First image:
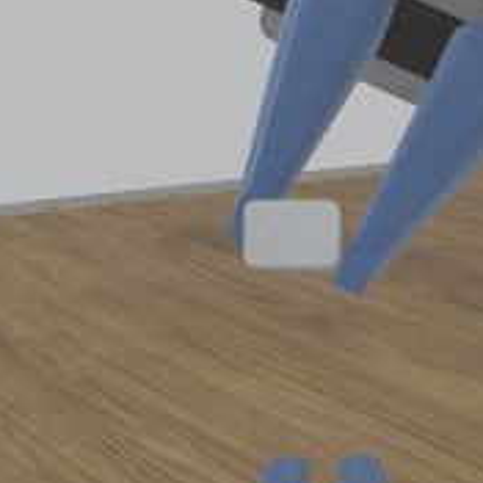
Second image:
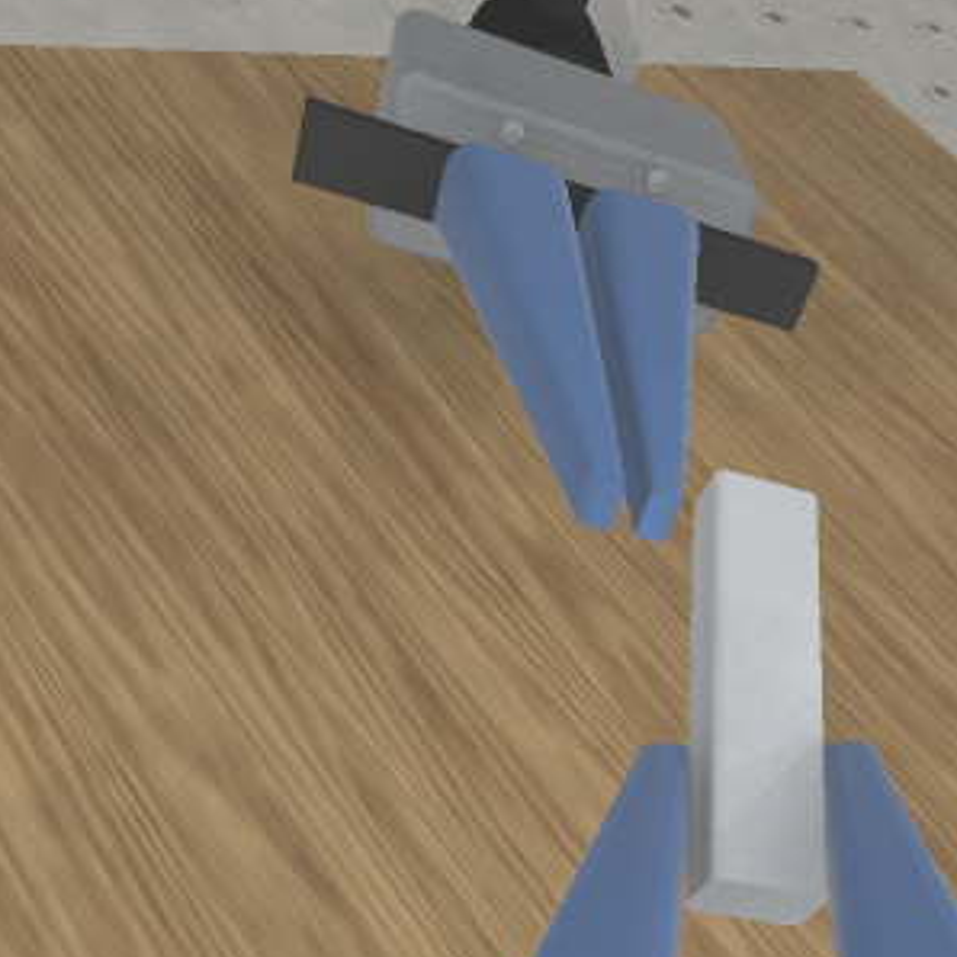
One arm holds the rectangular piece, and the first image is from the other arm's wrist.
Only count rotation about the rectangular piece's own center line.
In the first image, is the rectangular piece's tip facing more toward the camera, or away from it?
Toward
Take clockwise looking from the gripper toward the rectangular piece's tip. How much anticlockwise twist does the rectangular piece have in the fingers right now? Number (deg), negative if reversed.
-23.6
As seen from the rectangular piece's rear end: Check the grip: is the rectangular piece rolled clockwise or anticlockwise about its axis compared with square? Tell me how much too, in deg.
Clockwise, 23.6°
